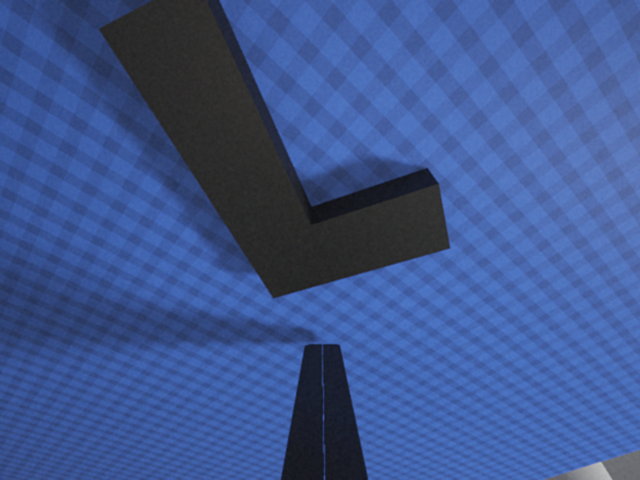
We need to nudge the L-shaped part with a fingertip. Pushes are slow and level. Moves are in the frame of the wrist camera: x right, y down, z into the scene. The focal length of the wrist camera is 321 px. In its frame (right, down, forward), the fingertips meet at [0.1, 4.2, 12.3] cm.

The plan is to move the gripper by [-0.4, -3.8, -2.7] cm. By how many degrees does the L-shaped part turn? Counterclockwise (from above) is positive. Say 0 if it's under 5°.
0

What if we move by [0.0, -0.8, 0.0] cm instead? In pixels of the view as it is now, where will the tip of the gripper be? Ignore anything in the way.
[322, 327]
